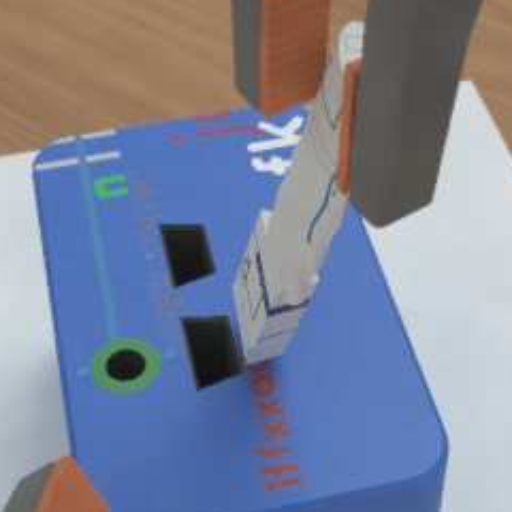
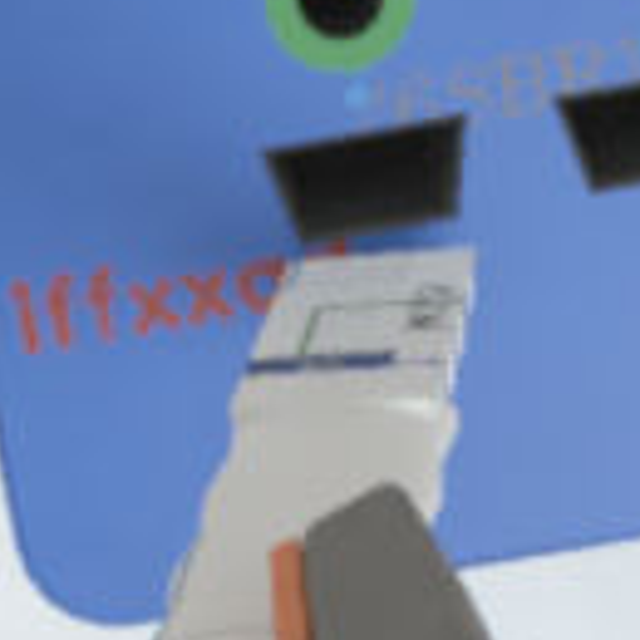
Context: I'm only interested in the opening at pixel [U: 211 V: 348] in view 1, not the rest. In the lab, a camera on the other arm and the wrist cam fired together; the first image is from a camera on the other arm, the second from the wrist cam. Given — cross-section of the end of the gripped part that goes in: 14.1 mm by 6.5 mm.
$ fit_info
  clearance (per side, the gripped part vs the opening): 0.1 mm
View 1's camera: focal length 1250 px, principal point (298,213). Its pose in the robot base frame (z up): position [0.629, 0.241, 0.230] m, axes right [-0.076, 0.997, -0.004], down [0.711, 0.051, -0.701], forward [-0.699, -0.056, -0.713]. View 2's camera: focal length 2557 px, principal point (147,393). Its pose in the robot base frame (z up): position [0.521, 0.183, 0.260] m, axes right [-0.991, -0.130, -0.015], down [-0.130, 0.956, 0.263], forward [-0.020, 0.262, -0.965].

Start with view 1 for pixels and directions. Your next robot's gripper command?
Swing the gripped part's back end 12° to the left and 13° away from the viewer, pivoting on its tip. Move the gripped part 7.7 mm to the left and 1.0 mm toward the viewer. Then slide it straight in.
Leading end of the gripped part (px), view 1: (257,326)
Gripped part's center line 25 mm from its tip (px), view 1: (291,248)
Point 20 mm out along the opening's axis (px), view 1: (204,266)
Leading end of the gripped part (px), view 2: (389,291)
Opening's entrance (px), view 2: (371,182)
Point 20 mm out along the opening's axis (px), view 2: (391,235)
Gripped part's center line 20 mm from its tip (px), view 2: (349,414)
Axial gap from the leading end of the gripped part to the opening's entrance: 3.7 mm
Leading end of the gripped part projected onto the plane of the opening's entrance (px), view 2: (385,281)
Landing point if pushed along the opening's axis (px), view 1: (258,340)
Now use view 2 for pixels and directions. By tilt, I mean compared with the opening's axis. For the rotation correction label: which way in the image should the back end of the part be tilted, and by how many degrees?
Right, 12°
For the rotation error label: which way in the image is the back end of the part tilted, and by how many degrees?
Left, 12°
